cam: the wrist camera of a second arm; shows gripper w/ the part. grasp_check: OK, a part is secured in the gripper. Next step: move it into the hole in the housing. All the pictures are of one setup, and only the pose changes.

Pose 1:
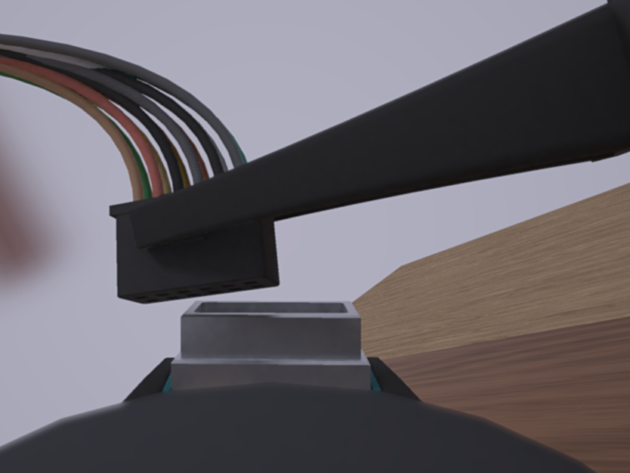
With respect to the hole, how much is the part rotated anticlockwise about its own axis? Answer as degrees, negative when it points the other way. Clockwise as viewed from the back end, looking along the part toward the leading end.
-13
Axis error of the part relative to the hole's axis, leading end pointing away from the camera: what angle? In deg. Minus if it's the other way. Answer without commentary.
-19
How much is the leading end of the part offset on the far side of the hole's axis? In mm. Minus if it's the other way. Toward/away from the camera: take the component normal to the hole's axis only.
-5.0
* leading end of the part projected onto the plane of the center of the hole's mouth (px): [199, 313]
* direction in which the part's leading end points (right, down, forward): [0.09, 0.96, -0.27]
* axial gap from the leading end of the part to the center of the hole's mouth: 3.9 mm

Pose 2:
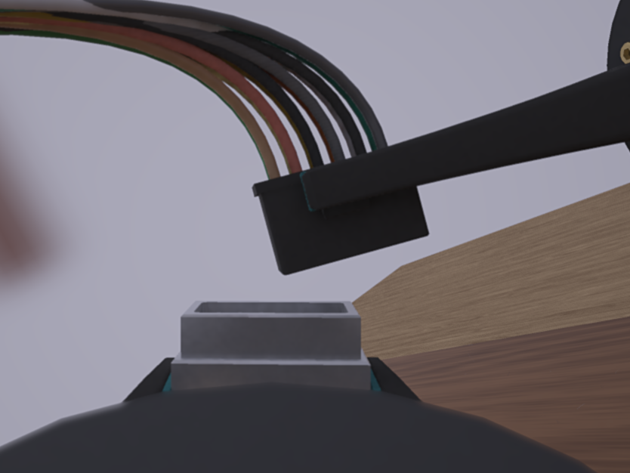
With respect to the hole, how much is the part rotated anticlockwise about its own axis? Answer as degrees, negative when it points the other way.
6
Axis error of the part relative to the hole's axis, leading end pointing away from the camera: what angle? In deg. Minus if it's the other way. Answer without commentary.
0
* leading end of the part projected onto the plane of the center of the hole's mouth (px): [351, 307]
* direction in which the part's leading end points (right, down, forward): [0.26, 0.96, 0.03]
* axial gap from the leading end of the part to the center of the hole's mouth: 10.3 mm

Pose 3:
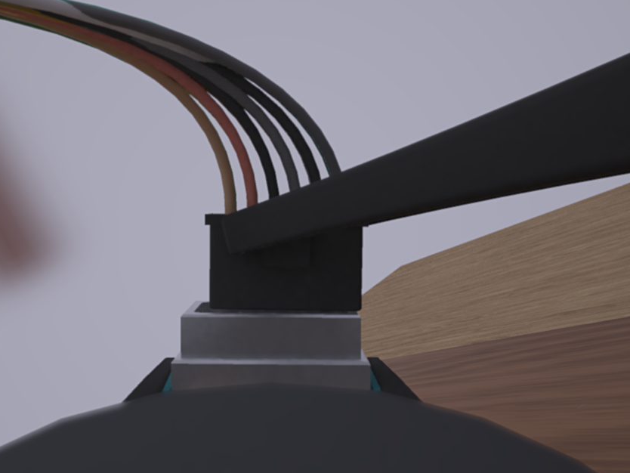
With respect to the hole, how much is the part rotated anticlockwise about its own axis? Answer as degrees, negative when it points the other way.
1
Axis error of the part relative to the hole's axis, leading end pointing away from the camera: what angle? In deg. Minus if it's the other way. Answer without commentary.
0
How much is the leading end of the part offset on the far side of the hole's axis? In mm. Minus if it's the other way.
0.1
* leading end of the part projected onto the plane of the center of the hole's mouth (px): [284, 307]
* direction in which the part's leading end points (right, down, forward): [-0.01, 1.00, 0.04]
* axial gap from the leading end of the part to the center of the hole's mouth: 0.4 mm

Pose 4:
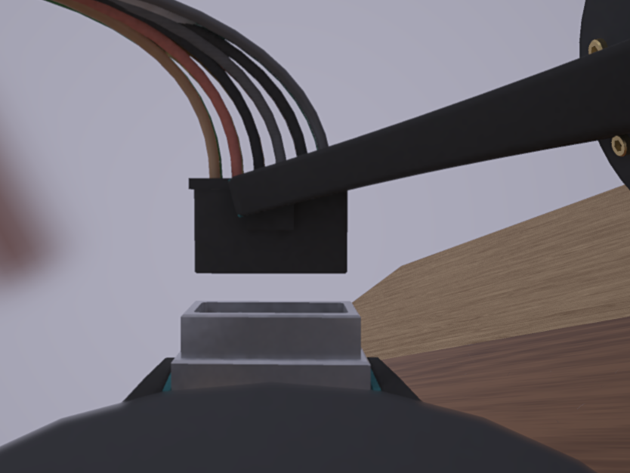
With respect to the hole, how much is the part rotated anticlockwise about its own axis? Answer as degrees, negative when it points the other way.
0
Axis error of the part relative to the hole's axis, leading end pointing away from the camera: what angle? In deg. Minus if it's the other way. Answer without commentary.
0
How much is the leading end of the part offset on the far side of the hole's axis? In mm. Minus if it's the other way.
0.0
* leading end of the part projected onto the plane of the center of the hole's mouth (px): [271, 307]
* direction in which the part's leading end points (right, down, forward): [0.00, 1.00, 0.05]
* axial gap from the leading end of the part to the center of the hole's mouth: 7.1 mm

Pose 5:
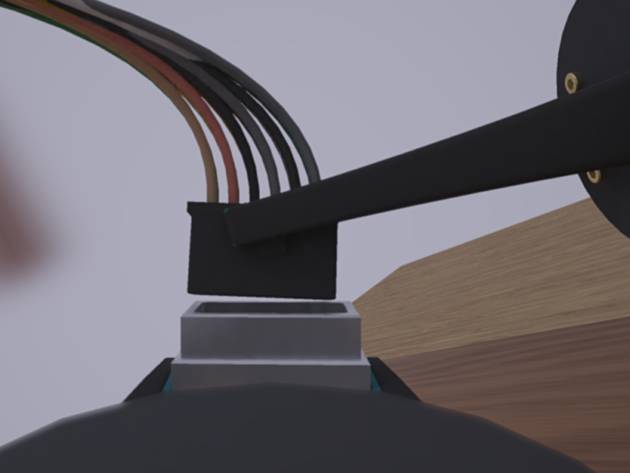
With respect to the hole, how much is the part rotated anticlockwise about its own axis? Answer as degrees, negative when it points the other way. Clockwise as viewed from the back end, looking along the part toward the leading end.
1
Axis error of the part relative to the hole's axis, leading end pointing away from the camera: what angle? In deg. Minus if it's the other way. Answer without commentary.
-11
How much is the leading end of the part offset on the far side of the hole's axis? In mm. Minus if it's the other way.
2.1
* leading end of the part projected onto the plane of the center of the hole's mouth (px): [261, 305]
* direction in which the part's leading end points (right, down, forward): [-0.04, 0.99, -0.13]
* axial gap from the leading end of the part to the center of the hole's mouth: 1.6 mm

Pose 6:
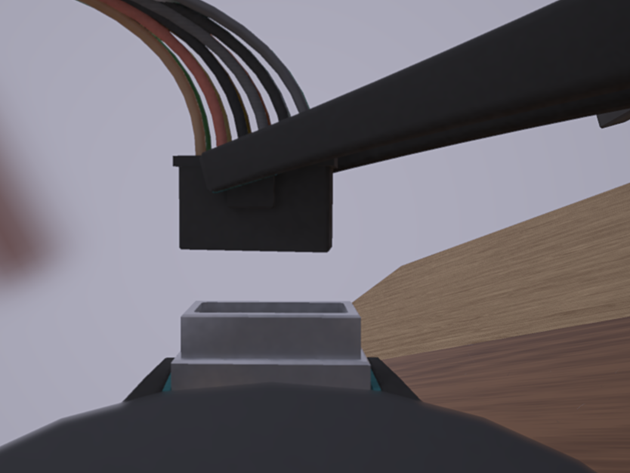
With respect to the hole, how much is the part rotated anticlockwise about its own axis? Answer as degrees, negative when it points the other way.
-8
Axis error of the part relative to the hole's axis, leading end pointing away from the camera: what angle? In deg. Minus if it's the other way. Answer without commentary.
1
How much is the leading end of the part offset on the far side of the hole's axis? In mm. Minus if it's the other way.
0.2
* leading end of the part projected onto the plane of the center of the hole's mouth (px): [257, 307]
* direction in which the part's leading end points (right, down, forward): [0.00, 1.00, 0.06]
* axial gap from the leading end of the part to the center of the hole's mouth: 11.3 mm

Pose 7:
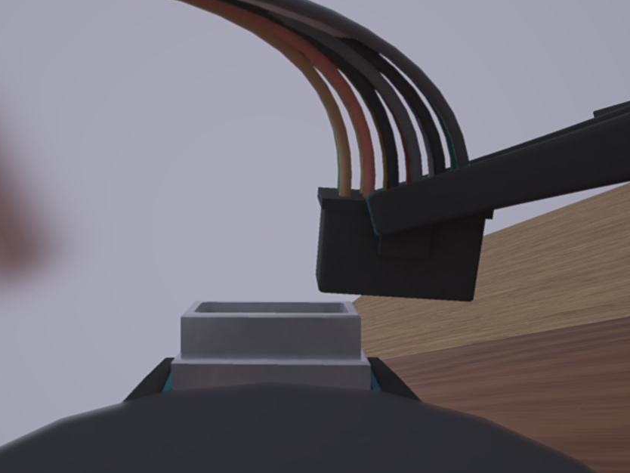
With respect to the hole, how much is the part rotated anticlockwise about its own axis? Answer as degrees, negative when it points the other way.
1
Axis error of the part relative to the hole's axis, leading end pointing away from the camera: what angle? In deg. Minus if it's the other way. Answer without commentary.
11
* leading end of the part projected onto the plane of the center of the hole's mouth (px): [390, 308]
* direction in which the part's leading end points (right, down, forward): [-0.06, 0.97, 0.24]
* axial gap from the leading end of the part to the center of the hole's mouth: 4.0 mm

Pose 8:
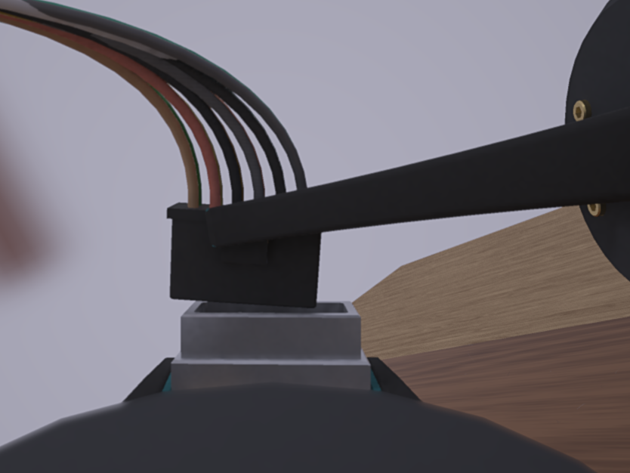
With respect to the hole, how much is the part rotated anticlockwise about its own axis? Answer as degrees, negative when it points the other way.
0
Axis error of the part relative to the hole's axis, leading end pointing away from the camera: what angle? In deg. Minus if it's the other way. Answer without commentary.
6
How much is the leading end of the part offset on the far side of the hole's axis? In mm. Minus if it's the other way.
3.6
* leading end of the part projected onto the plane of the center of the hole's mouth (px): [244, 304]
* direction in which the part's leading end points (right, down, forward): [-0.05, 0.99, 0.14]
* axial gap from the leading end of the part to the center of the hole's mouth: 1.4 mm
